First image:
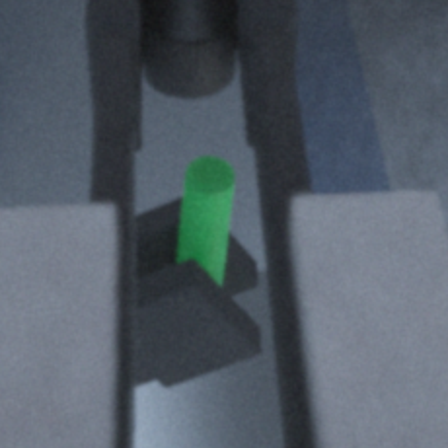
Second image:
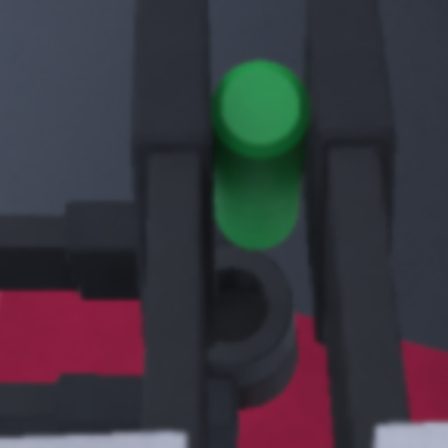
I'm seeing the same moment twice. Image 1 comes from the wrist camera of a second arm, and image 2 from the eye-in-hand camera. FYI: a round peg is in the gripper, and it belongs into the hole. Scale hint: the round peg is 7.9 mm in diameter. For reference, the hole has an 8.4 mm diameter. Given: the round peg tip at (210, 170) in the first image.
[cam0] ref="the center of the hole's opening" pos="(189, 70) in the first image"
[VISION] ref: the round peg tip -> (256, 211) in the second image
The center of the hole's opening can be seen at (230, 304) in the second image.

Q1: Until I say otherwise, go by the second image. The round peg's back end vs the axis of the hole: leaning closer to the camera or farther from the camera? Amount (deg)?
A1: 5° closer
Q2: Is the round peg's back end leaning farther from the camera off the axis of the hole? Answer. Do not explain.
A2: No
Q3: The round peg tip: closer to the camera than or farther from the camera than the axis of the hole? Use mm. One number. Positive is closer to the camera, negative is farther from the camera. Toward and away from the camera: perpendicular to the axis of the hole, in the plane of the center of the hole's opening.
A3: -2
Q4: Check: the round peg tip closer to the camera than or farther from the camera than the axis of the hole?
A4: Farther
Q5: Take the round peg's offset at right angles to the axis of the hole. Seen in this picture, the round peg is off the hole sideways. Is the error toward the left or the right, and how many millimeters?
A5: Toward the right, 4 mm
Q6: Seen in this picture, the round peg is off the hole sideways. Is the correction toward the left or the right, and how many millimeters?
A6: Toward the left, 4 mm
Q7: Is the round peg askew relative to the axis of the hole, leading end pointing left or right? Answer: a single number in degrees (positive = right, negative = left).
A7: -2
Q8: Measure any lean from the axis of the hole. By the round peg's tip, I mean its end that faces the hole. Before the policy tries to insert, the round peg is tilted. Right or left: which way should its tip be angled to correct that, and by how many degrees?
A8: Right, 2 degrees
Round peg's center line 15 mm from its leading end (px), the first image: (204, 232)
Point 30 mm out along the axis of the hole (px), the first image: (192, 216)
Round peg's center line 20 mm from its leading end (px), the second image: (258, 159)
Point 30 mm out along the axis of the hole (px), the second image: (212, 224)
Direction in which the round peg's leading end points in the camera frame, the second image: [-0.04, 0.31, 0.95]
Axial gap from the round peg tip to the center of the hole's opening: 24 mm
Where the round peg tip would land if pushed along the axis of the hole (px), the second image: (266, 276)
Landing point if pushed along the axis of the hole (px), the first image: (210, 52)
